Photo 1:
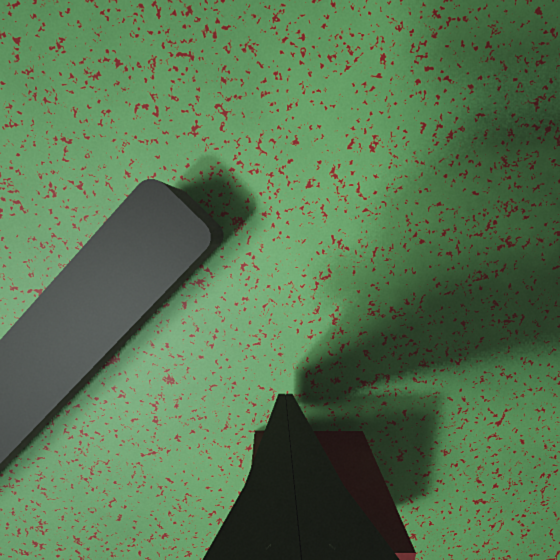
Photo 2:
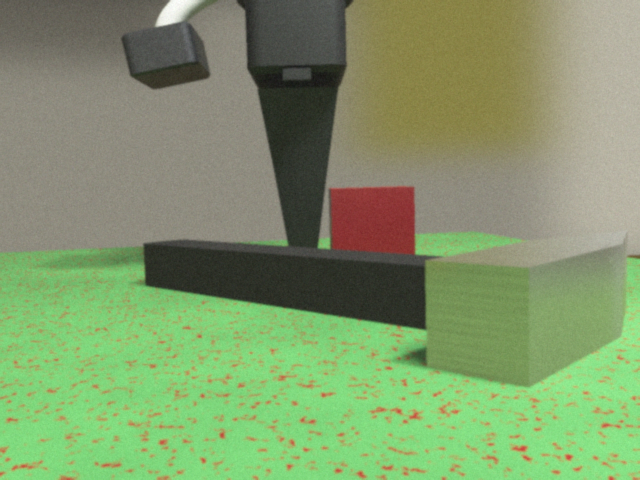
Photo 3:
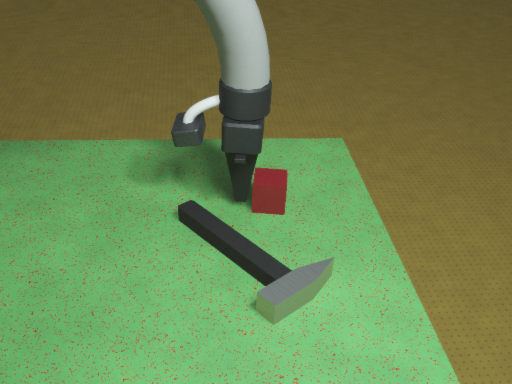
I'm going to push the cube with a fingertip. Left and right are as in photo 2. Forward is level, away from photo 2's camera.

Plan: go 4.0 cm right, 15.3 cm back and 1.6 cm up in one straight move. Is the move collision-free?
No
